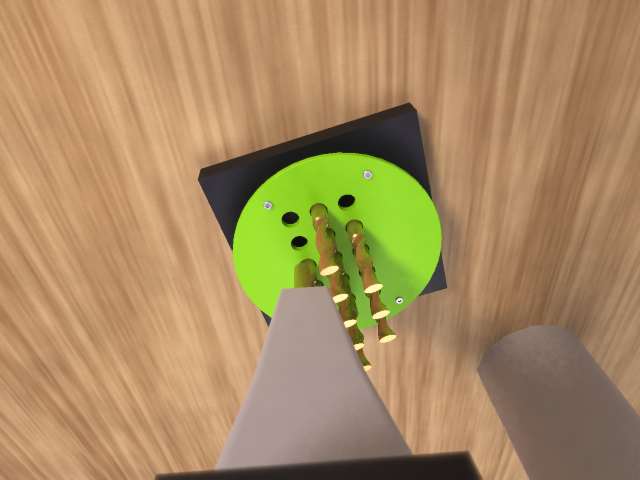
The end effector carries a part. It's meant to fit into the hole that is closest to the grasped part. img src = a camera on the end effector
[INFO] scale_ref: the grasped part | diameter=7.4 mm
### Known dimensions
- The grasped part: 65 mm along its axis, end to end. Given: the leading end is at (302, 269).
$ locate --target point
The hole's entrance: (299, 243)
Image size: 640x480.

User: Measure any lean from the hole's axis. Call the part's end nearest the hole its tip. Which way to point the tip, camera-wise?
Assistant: Toward the camera.

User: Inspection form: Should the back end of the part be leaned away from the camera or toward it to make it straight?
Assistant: The back end should be leaned 13° away from the camera.

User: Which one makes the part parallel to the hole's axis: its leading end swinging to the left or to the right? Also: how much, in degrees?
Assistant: Left, 1°

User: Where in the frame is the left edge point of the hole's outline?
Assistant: (290, 244)

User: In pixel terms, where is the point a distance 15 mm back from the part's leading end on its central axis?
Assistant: (302, 283)

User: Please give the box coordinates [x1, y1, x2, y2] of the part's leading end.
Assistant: [295, 263, 308, 276]

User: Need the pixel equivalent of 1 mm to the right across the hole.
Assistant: 2.0

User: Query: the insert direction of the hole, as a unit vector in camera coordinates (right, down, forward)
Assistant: [-0.08, -0.51, 0.86]

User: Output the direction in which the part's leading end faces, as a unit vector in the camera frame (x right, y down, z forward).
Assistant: [-0.05, -0.31, 0.95]

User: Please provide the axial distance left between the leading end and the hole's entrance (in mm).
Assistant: 22.8 mm

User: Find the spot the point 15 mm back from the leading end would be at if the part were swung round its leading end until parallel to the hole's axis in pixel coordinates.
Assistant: (303, 290)

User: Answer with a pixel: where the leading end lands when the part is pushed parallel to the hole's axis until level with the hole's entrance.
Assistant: (299, 243)

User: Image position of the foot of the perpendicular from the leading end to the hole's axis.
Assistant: (301, 269)
